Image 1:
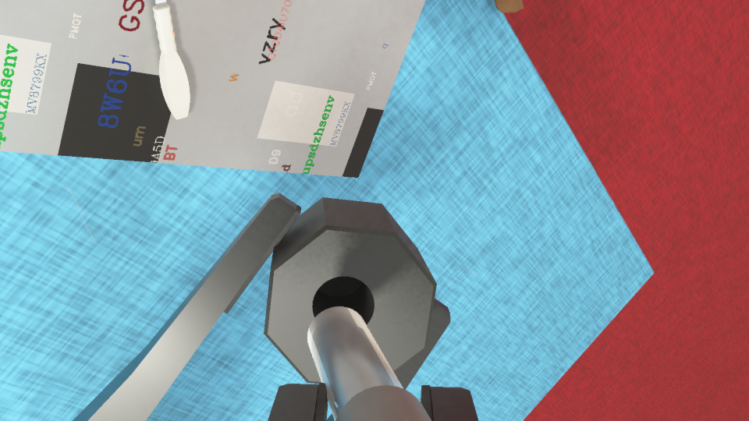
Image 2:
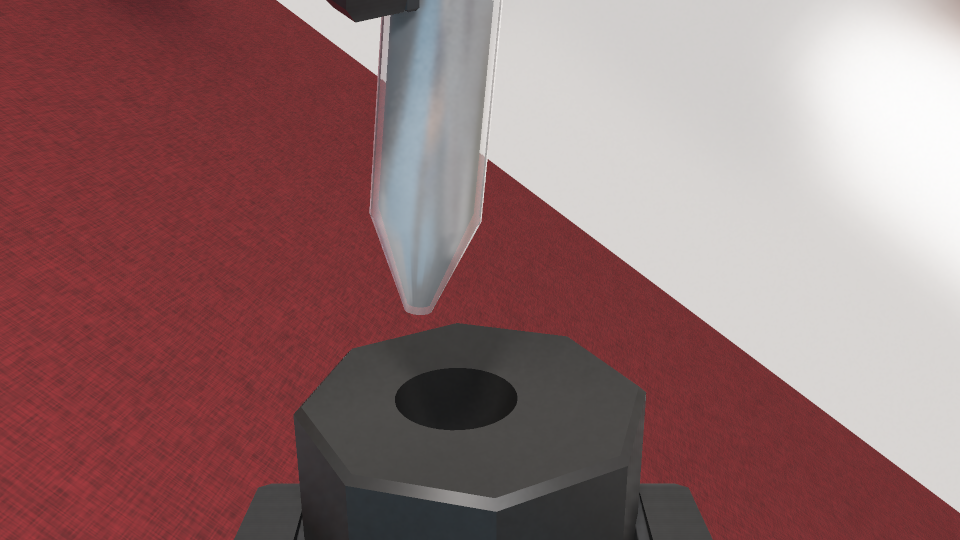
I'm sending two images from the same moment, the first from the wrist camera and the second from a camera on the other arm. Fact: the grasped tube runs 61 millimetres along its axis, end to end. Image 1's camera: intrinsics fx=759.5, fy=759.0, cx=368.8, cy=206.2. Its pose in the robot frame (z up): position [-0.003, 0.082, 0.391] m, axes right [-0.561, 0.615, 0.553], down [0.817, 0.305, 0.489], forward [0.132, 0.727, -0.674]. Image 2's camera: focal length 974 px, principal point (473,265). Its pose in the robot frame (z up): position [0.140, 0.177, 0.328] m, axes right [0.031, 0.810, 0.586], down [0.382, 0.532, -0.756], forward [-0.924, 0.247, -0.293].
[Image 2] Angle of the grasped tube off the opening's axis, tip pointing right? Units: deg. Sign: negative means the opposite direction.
-6
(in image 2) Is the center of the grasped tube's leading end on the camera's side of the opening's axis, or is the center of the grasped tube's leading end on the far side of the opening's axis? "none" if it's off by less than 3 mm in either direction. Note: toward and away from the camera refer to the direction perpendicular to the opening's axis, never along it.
none
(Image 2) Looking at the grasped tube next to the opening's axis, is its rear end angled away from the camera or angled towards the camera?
Away
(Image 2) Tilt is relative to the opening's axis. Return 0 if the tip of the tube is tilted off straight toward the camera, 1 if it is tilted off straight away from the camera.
0
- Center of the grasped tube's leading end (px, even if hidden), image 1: (328,316)
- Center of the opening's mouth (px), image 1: (343,306)
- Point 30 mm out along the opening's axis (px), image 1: (351,360)
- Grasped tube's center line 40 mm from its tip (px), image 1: (367,401)
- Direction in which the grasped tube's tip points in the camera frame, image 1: [-0.21, -0.20, 0.96]
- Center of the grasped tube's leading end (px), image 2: (418,310)
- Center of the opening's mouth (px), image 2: (456,397)
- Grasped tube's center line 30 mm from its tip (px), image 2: (440,32)
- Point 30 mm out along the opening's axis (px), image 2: (452,145)
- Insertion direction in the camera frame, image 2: [0.01, 0.92, 0.38]
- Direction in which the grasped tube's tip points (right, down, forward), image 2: [-0.09, 0.95, 0.31]
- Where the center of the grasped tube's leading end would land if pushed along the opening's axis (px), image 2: (421,400)
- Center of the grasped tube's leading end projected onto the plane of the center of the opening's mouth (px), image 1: (327,298)
